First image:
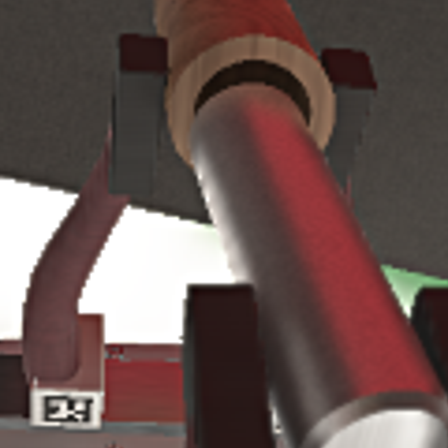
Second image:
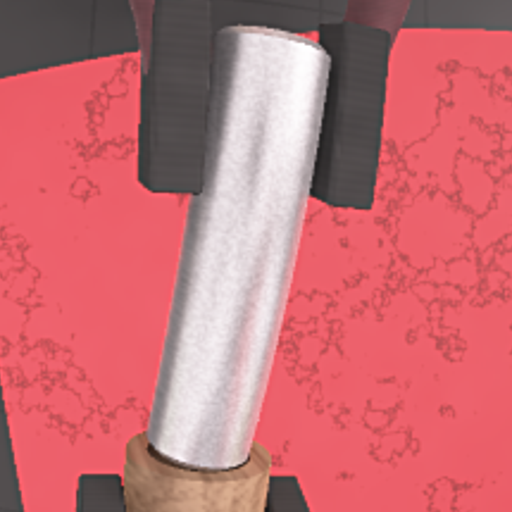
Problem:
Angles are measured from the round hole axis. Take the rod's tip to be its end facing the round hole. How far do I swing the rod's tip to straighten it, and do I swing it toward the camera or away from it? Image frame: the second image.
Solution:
3°, toward the camera

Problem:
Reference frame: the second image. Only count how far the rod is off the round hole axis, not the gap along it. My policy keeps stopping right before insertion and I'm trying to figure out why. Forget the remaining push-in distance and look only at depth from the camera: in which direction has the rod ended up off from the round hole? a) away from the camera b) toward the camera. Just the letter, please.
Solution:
b

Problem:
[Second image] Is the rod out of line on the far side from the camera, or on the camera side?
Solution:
On the camera side, 2.8 mm.

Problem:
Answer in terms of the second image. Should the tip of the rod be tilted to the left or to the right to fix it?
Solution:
The tip should be tilted to the right.

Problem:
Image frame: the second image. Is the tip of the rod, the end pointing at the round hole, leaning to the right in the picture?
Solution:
No

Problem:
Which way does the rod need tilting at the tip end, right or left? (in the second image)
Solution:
Right
